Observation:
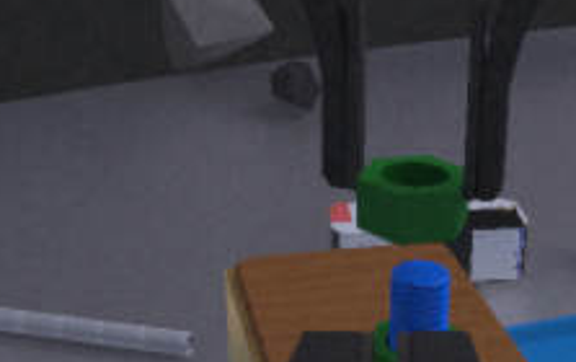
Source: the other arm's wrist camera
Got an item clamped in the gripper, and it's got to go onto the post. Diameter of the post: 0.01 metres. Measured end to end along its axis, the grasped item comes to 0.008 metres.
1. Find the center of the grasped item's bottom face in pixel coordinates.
(412, 224)
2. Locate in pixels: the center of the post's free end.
(420, 272)
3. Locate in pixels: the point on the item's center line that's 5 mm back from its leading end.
(413, 194)
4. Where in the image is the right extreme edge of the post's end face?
(449, 273)
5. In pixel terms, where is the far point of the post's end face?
(420, 259)
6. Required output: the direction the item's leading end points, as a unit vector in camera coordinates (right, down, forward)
[-0.04, 0.88, 0.47]
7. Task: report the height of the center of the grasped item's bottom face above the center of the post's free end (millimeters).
9.0 mm
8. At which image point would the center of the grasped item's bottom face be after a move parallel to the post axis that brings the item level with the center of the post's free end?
(410, 275)
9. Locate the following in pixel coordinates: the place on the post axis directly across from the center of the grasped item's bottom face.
(422, 221)
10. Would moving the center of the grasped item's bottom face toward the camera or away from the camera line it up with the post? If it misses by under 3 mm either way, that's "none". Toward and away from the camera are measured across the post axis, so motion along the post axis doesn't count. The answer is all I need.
none
